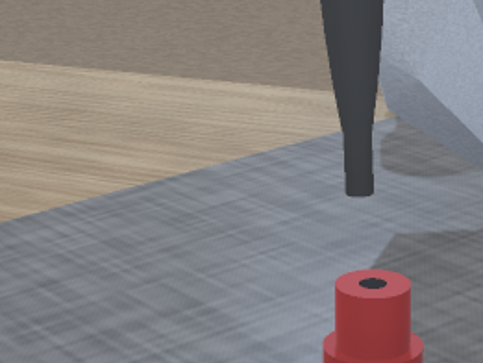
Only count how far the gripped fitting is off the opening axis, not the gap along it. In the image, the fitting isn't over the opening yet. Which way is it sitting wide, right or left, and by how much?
Left, 2.0 mm
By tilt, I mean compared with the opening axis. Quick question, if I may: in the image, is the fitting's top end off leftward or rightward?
It is off 2.2° leftward.
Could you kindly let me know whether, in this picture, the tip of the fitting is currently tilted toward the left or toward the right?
The tip is tilted toward the right.
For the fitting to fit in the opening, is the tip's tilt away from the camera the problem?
No
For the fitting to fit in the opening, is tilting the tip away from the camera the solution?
Yes
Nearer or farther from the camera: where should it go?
farther
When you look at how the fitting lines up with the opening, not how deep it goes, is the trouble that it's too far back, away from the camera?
No
